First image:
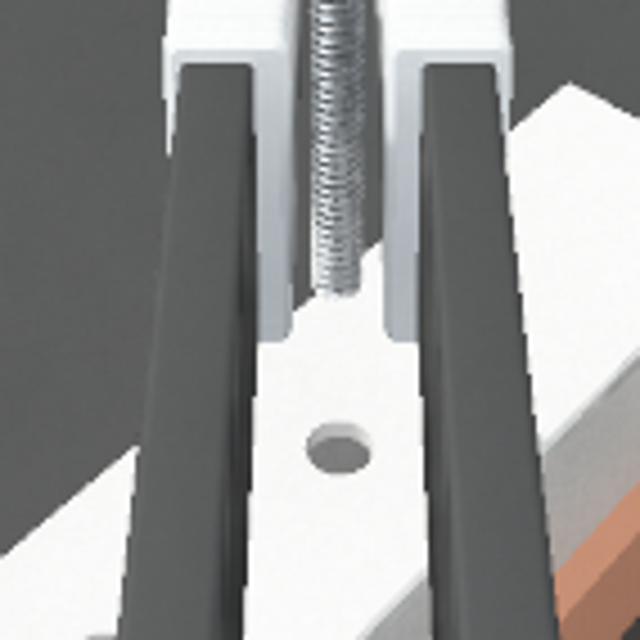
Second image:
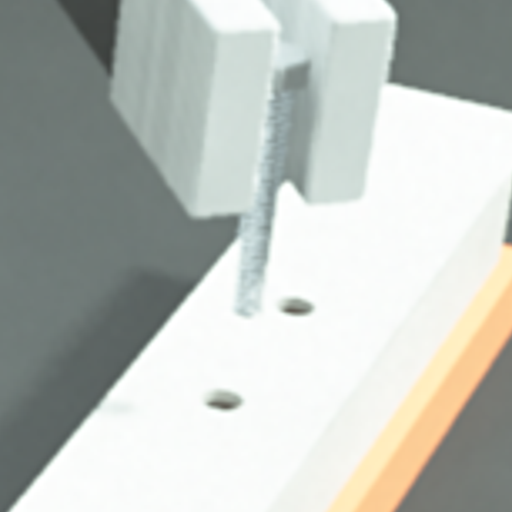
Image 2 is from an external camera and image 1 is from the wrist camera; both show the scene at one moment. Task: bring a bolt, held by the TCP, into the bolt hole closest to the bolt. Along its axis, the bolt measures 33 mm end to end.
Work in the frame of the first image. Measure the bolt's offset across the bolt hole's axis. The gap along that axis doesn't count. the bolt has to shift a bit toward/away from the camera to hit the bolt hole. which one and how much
toward, 3.1 mm
